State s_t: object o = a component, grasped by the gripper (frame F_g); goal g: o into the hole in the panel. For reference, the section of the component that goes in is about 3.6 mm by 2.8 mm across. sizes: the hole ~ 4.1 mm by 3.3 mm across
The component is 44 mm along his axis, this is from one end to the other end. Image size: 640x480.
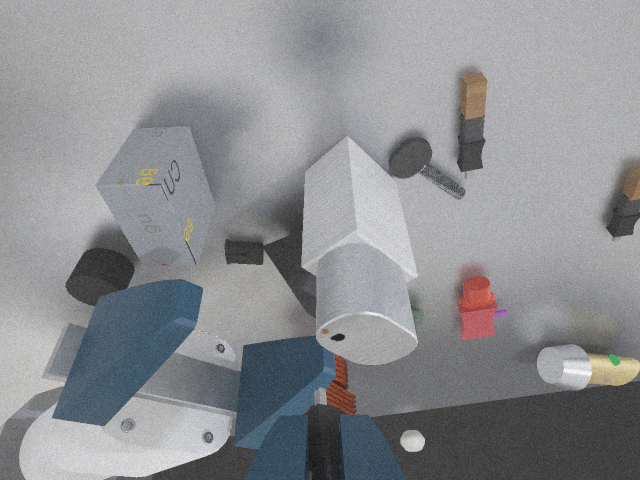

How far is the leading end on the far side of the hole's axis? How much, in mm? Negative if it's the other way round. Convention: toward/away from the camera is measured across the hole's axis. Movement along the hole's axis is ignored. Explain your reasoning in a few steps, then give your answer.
Leading end at [319, 390], hole at [337, 337]
Gap along the axis ≈ 10.6 mm
Pushed straight in, it lands at [319, 356]
Its miss has a component of 19.1 px to the far side
Scale that way ≈ 1.65 px/mm
Offset = 19.1 / 1.65 = 11.6 mm
Final answer: 11.6
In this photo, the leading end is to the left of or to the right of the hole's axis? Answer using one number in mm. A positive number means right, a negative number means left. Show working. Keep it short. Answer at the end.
Leading end at [319, 390], hole at [337, 337]
Gap along the axis ≈ 10.6 mm
Pushed straight in, it lands at [319, 356]
Its miss has a component of 18.5 px left
Scale that way ≈ 3.33 px/mm
Offset = 18.5 / 3.33 = 5.6 mm
Final answer: -5.6
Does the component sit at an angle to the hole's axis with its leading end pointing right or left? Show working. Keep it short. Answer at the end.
Leading end at [319, 390]
20 mm back along its center line: [325, 466]
If it were straight, that would be at [319, 468]
The difference has a component of 5.7 px right
At about 3.95 px/mm, that's 5.7 / 3.95 = 1.4 mm
Its tail end leans asin(1.4 / 20) = 4° that way, so its leading end points left
Final answer: left
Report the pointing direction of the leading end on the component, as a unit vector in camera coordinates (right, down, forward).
[-0.07, -0.66, 0.75]
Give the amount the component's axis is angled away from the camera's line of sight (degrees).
63
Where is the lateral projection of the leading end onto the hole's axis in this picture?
[338, 372]
